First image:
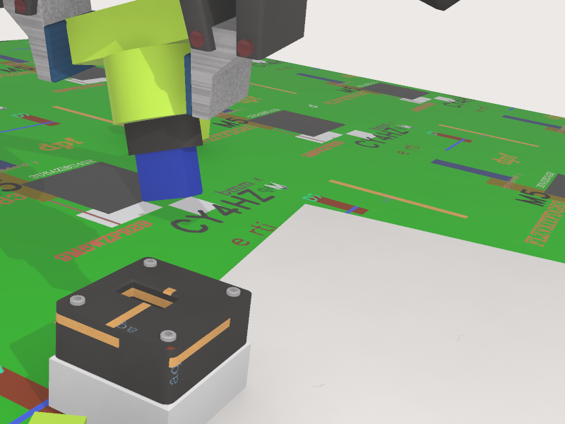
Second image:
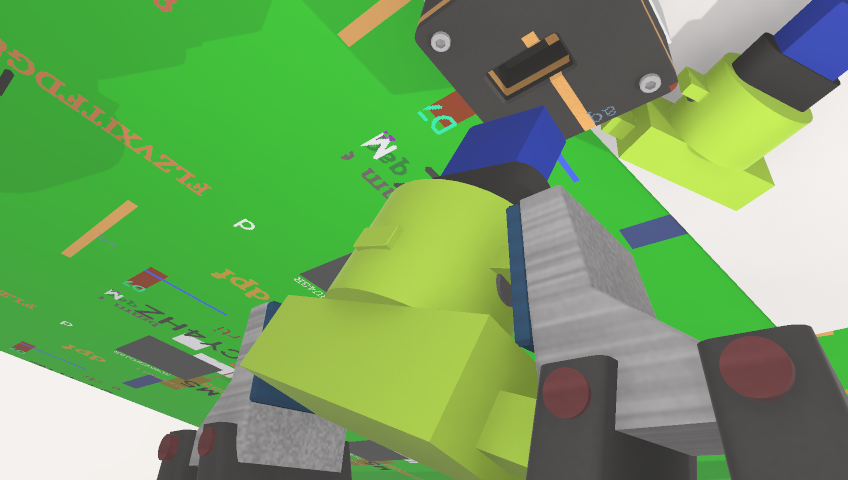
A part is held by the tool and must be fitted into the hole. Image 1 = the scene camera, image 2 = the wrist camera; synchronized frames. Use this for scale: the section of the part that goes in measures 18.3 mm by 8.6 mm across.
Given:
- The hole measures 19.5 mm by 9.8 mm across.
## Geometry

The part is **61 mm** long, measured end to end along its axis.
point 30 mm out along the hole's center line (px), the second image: (525, 152)
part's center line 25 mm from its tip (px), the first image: (161, 120)
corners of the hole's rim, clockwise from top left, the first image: (114, 289), (132, 279), (179, 297), (162, 307)
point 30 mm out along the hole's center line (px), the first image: (151, 209)
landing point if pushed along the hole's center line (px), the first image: (166, 288)
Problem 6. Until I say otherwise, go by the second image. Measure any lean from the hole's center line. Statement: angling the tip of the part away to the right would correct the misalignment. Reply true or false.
false
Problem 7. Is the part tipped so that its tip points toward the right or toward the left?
Its tip points toward the right.
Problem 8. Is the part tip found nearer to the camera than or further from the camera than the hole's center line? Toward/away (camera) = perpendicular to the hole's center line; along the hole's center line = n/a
nearer
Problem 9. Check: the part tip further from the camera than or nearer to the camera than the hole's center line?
nearer
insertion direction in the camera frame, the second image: [0.15, -0.78, 0.61]
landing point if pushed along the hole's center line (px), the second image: (521, 42)
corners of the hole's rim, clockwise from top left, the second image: (484, 76), (554, 34), (574, 65), (505, 103)
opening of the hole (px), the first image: (146, 293)
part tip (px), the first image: (172, 197)
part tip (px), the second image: (517, 131)
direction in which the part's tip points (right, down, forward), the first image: [0.13, 0.99, 0.10]
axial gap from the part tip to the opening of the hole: 32.6 mm
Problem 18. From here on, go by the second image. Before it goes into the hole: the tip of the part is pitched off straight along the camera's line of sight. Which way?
Toward the lens
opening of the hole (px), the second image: (528, 70)
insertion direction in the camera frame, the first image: [-0.12, 0.93, 0.34]
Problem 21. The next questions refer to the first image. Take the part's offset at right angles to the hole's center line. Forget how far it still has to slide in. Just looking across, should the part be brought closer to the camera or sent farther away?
closer
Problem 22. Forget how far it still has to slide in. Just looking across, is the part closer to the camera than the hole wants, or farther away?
farther away
